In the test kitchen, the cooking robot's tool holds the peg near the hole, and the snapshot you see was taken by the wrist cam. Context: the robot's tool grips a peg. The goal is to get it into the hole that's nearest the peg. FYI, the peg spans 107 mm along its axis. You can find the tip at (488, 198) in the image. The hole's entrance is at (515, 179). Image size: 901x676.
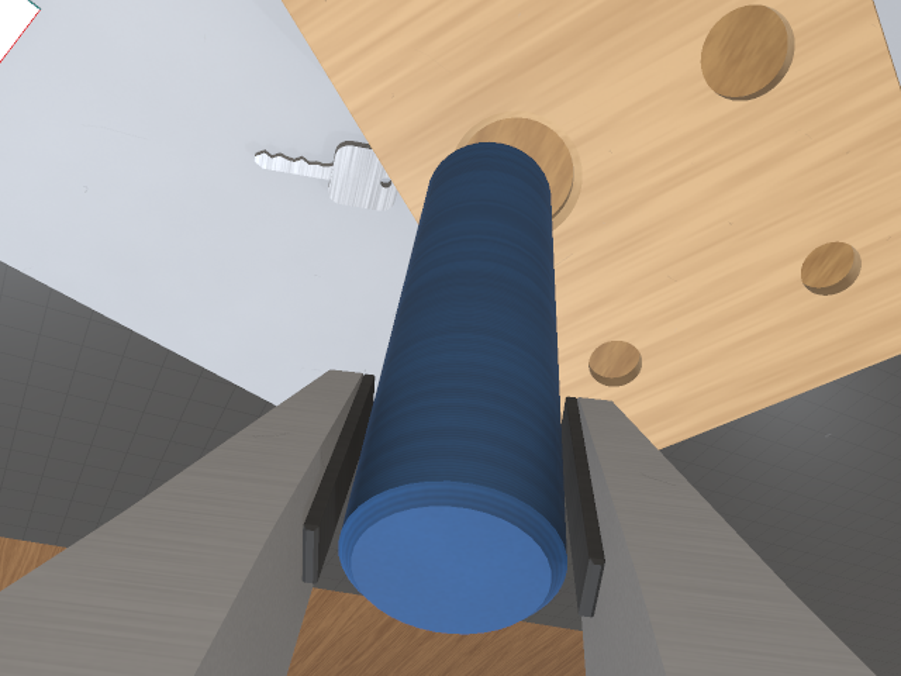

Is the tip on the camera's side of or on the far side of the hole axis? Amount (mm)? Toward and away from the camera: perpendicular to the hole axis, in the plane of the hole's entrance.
camera's side, 0.4 mm
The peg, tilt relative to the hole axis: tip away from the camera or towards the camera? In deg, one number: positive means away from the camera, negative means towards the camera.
-8.7
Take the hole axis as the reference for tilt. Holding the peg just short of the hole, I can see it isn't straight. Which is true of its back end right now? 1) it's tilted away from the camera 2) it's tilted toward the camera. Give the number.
1
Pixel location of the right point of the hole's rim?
(574, 181)
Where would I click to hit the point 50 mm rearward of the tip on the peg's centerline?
(476, 318)
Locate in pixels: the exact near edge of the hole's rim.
(518, 119)
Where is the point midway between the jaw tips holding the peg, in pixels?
(467, 407)
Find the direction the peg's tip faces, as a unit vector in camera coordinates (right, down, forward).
[0.09, -0.59, 0.80]
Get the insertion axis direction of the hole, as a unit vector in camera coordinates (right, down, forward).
[0.08, -0.47, 0.88]
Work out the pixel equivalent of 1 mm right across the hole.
3.9
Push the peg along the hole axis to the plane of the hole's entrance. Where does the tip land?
(491, 176)
